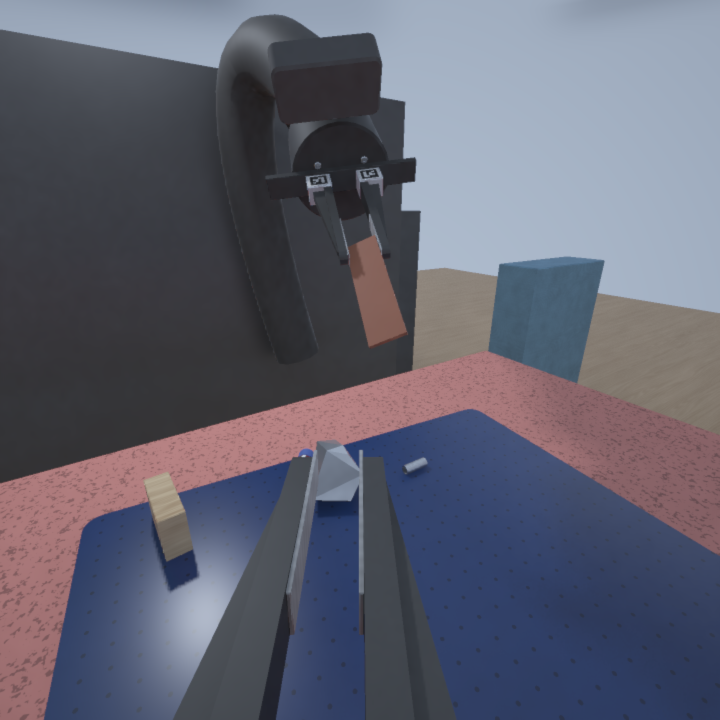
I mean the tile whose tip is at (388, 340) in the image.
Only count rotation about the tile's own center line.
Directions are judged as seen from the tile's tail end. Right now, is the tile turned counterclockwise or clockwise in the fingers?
clockwise
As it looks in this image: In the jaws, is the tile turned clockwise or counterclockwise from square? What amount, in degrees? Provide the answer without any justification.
counterclockwise, 20 degrees
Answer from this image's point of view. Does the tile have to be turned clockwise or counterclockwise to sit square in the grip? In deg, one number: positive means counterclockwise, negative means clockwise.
-20
